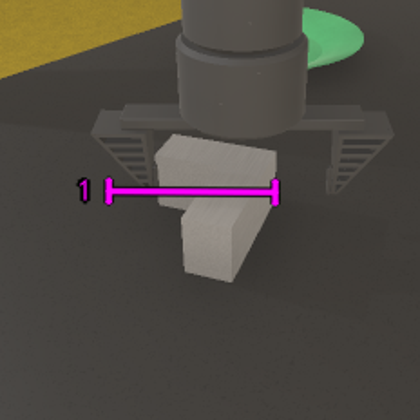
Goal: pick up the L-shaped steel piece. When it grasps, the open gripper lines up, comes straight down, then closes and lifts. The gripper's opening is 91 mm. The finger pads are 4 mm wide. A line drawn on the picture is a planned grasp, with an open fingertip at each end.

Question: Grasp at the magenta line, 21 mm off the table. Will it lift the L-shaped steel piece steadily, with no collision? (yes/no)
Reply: yes
